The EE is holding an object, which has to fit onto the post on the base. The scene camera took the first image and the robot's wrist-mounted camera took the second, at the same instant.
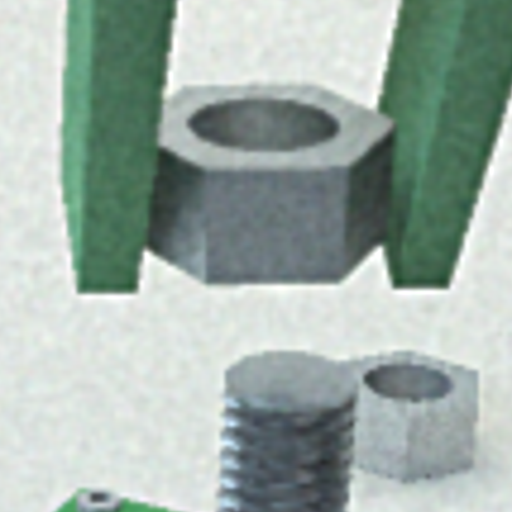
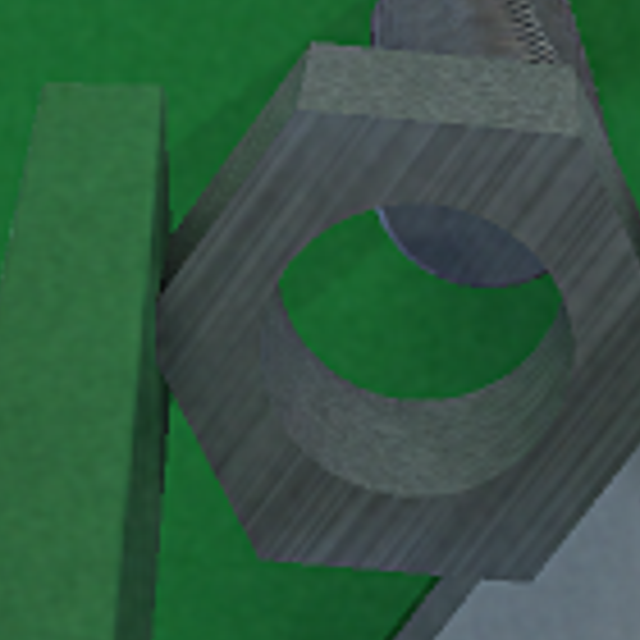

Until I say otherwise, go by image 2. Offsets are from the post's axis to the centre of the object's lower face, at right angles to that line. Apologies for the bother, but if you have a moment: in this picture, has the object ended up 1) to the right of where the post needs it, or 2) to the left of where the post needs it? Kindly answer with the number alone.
2

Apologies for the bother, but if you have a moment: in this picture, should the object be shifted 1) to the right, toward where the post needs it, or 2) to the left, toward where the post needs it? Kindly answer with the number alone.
1

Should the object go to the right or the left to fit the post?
It should go to the right.

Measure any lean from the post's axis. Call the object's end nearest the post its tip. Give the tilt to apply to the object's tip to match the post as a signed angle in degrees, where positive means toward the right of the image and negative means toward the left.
-2°
